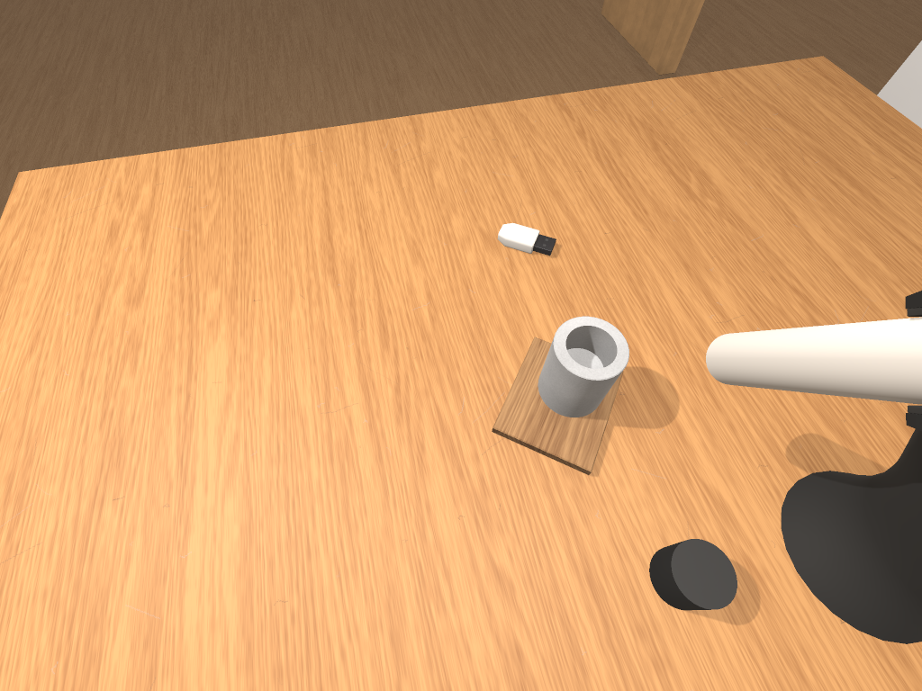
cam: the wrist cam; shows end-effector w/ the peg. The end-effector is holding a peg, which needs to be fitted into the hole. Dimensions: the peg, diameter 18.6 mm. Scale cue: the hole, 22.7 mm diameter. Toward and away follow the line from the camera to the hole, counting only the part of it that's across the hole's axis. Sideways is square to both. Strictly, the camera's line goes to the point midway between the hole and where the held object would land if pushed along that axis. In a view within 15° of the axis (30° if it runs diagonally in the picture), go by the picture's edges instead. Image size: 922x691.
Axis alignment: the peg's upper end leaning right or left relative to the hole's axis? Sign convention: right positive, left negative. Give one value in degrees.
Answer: +19

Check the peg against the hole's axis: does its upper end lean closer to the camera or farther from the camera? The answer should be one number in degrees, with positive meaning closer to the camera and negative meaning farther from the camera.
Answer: +24
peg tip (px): (731, 359)
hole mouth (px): (591, 346)
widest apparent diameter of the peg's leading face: 52 px
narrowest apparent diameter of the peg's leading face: 51 px
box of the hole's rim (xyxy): [565, 325, 617, 368]
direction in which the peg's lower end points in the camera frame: [0.01, 0.01, 1.00]
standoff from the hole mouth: 30.5 mm
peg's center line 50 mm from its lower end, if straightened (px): (835, 263)
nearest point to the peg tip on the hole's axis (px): (612, 305)
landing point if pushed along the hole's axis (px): (692, 395)
